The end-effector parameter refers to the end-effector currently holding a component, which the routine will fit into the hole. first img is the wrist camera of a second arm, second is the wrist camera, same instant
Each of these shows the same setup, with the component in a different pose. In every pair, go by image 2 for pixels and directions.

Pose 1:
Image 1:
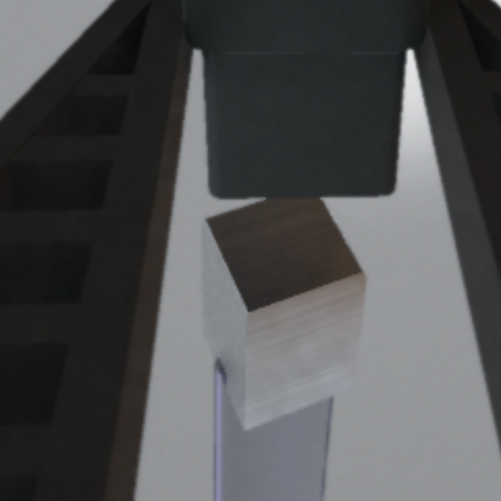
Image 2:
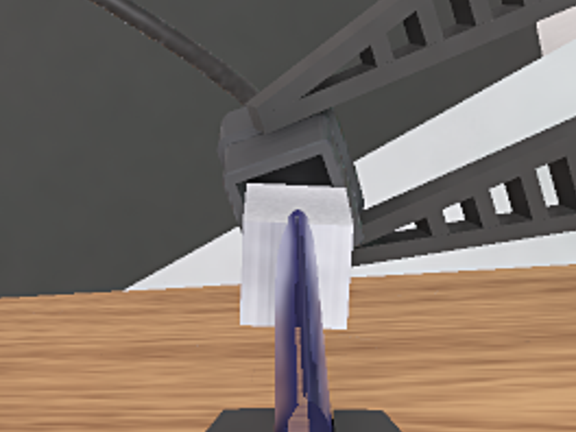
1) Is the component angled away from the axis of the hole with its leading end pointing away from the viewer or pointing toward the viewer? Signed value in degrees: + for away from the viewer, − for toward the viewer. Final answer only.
1.5
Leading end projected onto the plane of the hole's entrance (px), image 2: (291, 199)
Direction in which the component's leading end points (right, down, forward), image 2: [-0.04, -0.37, 0.93]

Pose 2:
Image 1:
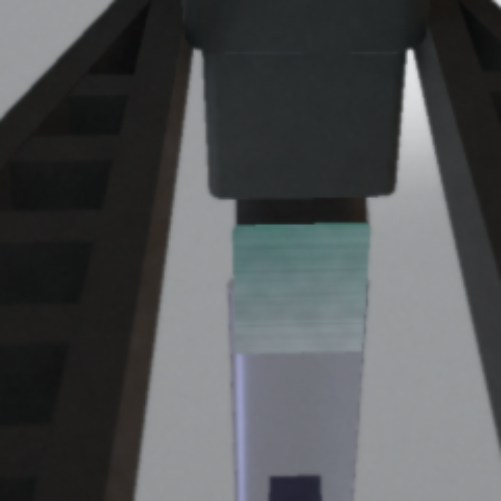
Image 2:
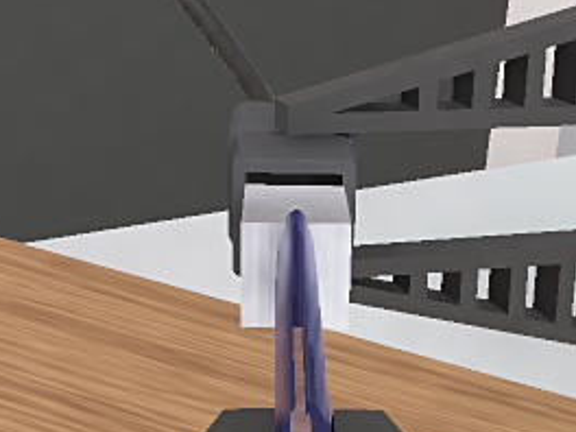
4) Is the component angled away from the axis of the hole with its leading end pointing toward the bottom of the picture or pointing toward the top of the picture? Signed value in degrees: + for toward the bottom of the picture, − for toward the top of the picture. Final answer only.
0.0
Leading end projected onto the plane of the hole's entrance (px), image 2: (293, 220)
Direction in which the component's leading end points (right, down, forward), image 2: [-0.04, -0.37, 0.93]

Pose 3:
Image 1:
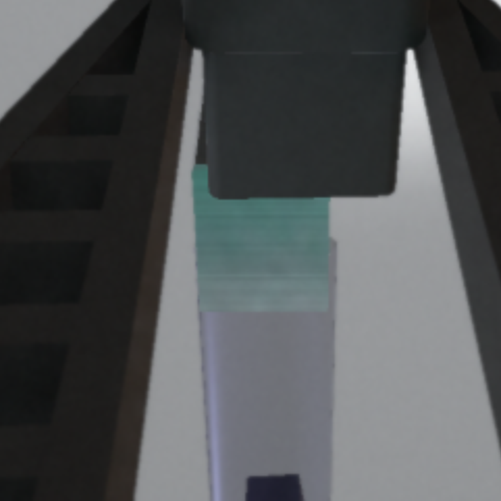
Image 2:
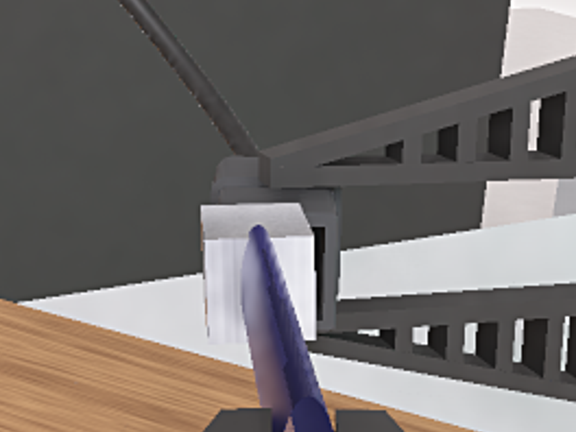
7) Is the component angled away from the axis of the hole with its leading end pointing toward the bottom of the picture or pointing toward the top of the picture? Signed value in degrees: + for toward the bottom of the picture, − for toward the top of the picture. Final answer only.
-0.7
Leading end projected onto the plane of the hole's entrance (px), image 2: (251, 247)
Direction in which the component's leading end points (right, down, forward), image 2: [-0.13, -0.33, 0.94]
